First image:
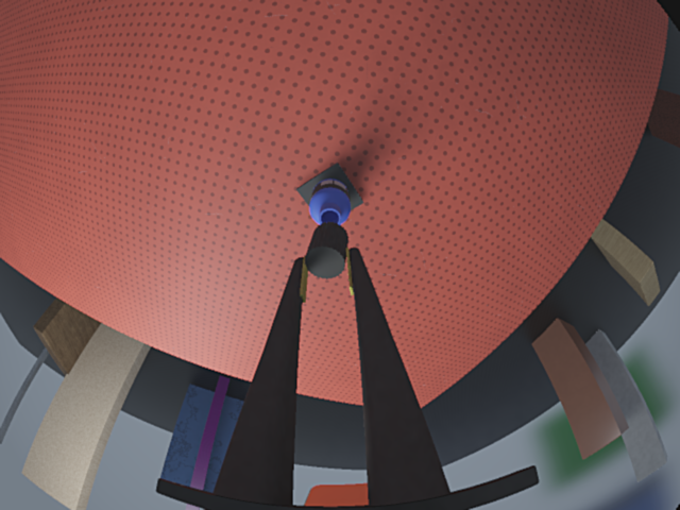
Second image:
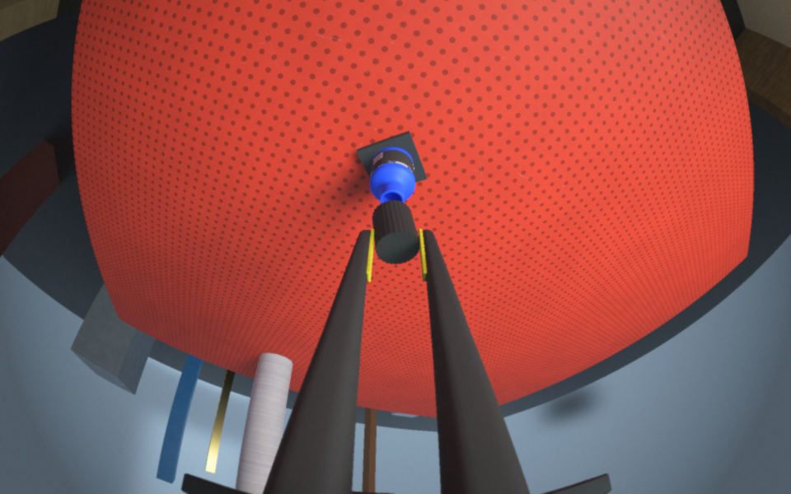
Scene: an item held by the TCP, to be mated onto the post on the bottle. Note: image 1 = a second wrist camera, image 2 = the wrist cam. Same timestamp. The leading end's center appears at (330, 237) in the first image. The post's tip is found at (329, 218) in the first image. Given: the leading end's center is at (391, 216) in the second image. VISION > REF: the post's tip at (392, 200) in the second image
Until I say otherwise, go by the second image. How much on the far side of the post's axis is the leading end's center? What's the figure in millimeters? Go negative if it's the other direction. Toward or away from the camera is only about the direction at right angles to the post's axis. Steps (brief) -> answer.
The second image: leading end at (391, 216), post at (392, 200)
The first image: leading end at (330, 237), post at (329, 218)
Let g be the gap along the axis, d the offset away from the second image's camera, and s the offset to the right in the second image
s ≈ 0.0 mm
In the second image it looks 8.0 mm out along the axis: 0.59 g + 0.81 d = 8.0
In the first image it looks 10.5 mm out along the axis: 0.42 g - 0.89 d + 0.19 s = 10.5
Solving: g = 18.1 mm, d = -3.3 mm
Answer: -3.3

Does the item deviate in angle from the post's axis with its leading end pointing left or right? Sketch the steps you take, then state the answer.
Leading end at (391, 216)
20 mm back along its center line: (397, 242)
If it were straight, that would be at (391, 244)
The difference has a component of 5.7 px right
At about 2.2 px/mm, that's 5.7 / 2.2 = 2.6 mm
Its tail end leans asin(2.6 / 20) = 7° that way, so its leading end points left
Answer: Left

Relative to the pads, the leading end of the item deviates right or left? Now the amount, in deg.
7 degrees left

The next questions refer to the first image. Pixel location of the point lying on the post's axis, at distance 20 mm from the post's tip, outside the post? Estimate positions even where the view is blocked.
(329, 233)

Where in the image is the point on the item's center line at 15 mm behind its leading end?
(327, 253)

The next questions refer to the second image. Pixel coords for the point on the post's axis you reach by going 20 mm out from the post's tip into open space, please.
(391, 223)

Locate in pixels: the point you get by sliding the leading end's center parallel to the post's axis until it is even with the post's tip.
(392, 195)

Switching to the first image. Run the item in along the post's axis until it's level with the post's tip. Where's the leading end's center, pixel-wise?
(330, 223)

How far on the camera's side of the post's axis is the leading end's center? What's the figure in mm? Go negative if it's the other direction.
-3.2
